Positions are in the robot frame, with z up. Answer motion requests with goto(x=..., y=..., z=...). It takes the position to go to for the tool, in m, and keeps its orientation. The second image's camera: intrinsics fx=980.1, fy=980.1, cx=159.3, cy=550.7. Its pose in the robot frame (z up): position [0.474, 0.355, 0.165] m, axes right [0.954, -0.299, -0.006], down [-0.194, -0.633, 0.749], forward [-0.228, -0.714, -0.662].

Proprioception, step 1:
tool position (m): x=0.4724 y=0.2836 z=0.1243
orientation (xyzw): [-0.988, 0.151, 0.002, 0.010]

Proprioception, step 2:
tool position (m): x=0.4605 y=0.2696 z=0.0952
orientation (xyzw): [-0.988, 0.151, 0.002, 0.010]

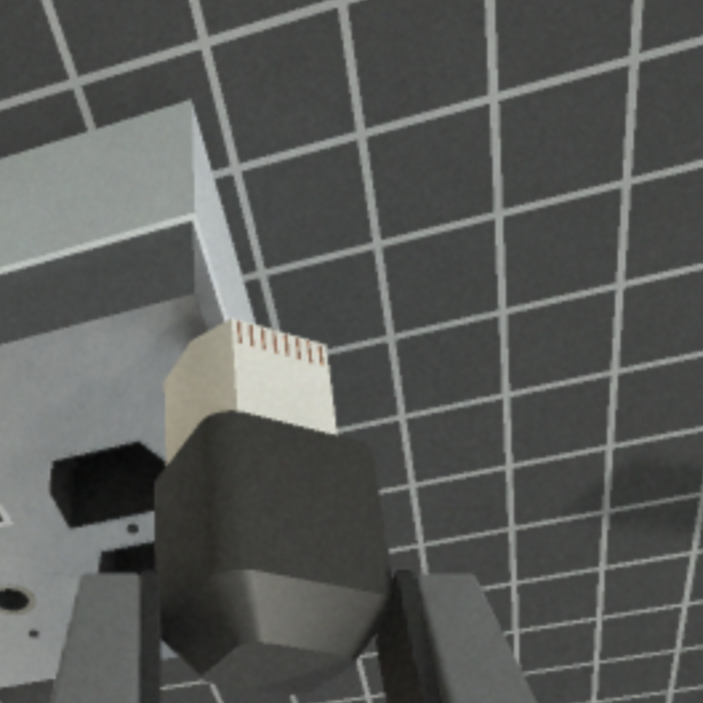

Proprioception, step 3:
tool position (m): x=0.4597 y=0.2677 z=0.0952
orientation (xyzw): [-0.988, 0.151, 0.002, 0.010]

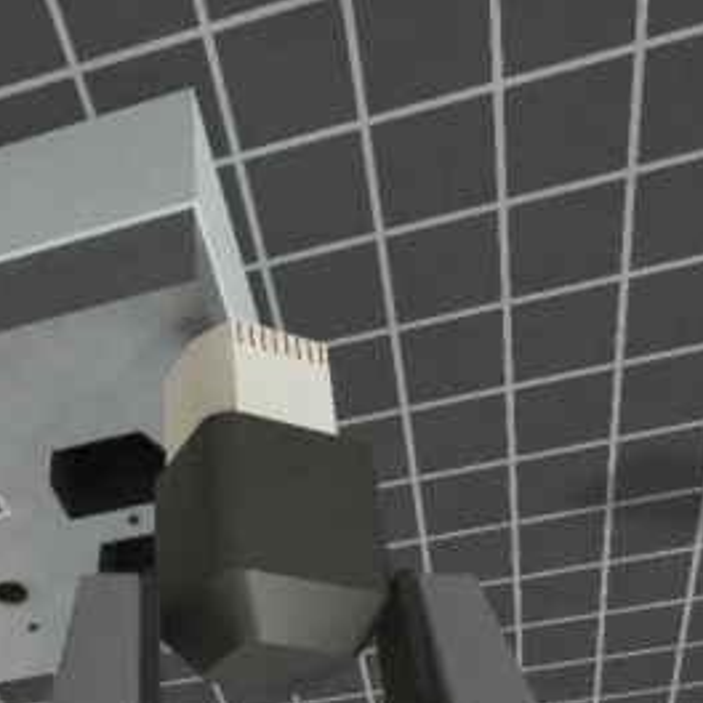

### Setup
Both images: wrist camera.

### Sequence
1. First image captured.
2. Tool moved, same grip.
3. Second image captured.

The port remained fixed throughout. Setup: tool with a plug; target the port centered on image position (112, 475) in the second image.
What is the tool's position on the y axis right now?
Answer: 0.2677
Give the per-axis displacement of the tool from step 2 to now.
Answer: x=-0.0008 y=-0.0019 z=0.0000
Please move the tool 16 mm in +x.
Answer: goto(x=0.4757, y=0.2677, z=0.0952)
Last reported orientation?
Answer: [-0.988, 0.151, 0.002, 0.010]
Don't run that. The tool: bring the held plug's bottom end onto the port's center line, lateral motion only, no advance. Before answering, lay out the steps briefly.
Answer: Now at x=0.4597 y=0.2677 z=0.0952
Move by x=-0.0262 y=-0.0183 z=0.0000
x: 0.4597 - 0.0262 = 0.4335
y: 0.2677 - 0.0183 = 0.2494
z: 0.0952 + 0.0000 = 0.0952
Final answer: goto(x=0.4335, y=0.2494, z=0.0952)
